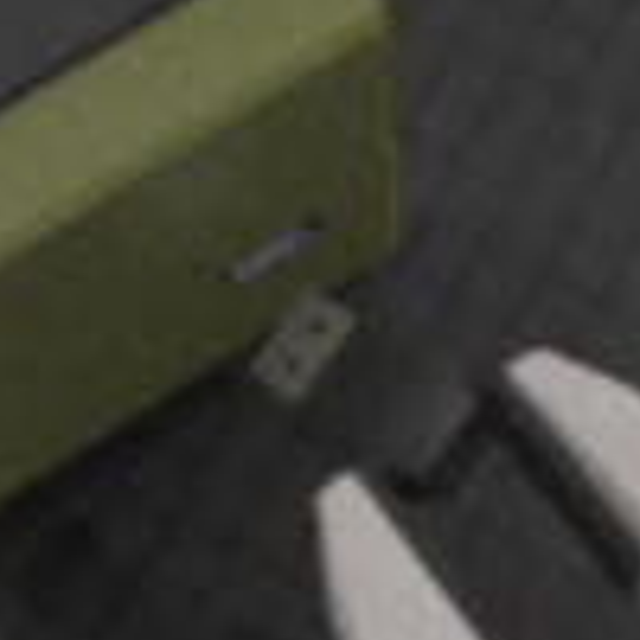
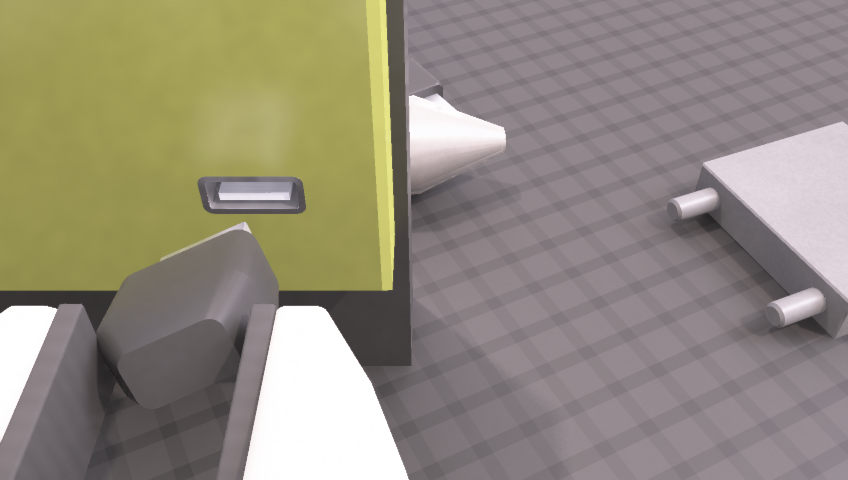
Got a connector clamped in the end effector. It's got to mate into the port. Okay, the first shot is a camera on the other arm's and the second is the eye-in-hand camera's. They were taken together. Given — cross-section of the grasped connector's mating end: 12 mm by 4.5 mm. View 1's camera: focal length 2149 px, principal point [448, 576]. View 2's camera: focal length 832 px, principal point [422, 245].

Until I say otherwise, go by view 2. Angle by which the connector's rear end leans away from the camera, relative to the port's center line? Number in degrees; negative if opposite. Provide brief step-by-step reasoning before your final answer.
If it were straight, the connector would be seen about 47° from end-on
It's seen about 19° from end-on
Its rear end leans 47 - 19 = 28° nearer to the camera, so its tip points further from the camera
Answer: -28

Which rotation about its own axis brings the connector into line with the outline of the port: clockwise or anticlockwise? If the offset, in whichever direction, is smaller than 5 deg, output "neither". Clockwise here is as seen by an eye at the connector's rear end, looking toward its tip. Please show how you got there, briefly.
Across its tip, its midline runs from [168, 272] to [253, 235]
Matched to the port, that would run from [163, 258] to [257, 250]
So it's rolled about 20° anticlockwise
Answer: clockwise

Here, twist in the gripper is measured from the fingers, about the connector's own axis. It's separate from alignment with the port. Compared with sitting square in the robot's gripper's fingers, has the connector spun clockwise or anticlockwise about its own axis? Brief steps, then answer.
Across its tip, its midline runs from [168, 272] to [253, 235]
Square in the fingers, that would run from [162, 256] to [257, 251]
So it's rolled about 22° anticlockwise
Answer: anticlockwise

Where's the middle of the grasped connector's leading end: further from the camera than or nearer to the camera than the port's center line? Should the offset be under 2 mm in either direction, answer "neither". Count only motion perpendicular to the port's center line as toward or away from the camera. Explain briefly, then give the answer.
View 2: tip at [210, 254], port at [252, 195]
View 1: tip at [287, 335], port at [274, 251]
Let g be the gap along the axis, d the offset away from view 2's camera, and s the offset to the right in view 2
s ≈ -3.4 mm
In view 2 it looks 8.7 mm out along the axis: 0.67 g + 0.74 d + 0.02 s = 8.7
In view 1 it looks 8.7 mm out along the axis: 0.91 g + 0.35 d + 0.21 s = 8.7
Solving: g = 8.9 mm, d = 3.8 mm
Answer: further
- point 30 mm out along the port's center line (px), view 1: [418, 443]
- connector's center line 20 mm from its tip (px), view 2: [194, 313]
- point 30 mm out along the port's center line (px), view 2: [210, 374]
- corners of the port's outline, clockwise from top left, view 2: [203, 181], [295, 181], [299, 208], [210, 208]
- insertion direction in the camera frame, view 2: [0.01, -0.70, 0.72]
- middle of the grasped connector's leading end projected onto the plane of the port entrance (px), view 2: [222, 208]
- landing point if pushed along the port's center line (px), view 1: [245, 279]

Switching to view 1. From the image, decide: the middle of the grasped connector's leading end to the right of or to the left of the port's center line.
left

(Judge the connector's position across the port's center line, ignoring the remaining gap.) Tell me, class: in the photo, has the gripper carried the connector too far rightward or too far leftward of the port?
It has carried it too far leftward.

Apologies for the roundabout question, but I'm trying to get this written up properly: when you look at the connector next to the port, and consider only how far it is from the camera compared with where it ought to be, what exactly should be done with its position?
Move it closer to the camera
